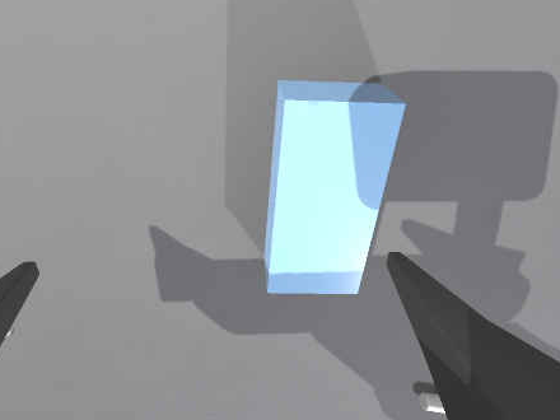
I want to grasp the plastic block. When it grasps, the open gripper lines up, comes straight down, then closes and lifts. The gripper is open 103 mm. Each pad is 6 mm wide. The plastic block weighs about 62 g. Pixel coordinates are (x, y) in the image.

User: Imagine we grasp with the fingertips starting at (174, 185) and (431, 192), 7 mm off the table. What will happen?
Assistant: It's held firmly, and lifts cleanly.
